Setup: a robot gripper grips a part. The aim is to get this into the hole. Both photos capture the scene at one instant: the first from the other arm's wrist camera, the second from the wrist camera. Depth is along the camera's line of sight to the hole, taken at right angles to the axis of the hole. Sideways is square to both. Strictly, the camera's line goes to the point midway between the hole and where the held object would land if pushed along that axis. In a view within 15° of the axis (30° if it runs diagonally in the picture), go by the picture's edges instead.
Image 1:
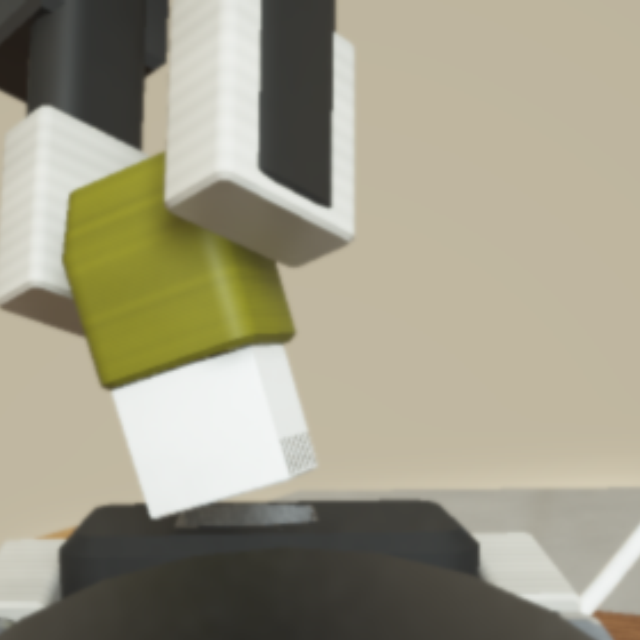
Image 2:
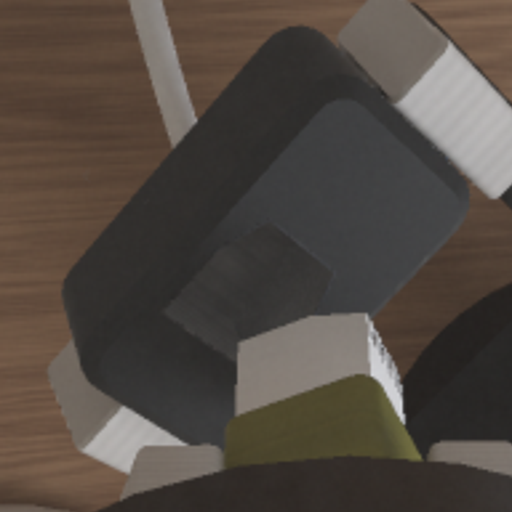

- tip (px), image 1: (240, 491)
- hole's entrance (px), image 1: (247, 514)
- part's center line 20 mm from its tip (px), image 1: (184, 302)
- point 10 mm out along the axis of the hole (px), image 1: (246, 425)
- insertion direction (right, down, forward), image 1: [0.01, 0.97, 0.23]
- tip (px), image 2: (324, 365)
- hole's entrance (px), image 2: (256, 297)
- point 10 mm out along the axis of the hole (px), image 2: (280, 342)
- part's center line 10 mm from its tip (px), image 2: (325, 424)
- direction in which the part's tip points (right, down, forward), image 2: [-0.02, -0.73, 0.68]
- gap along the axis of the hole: 0.41 cm
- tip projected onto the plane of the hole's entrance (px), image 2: (314, 346)
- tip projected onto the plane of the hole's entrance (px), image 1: (241, 530)
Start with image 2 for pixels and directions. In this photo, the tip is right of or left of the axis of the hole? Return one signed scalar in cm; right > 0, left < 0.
0.31
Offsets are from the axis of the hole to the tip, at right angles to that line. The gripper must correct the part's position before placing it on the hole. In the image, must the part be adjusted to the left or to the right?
To the left
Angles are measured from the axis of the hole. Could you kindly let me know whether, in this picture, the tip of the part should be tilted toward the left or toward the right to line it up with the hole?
The tip should be tilted toward the left.
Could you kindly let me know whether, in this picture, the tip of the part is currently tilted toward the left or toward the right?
The tip is tilted toward the right.
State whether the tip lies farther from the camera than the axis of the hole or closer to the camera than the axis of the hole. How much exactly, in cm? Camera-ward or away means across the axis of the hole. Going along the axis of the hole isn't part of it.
0.95 cm farther
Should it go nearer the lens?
Yes
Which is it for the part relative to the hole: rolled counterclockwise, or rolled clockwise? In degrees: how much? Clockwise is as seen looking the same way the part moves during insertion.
20° clockwise
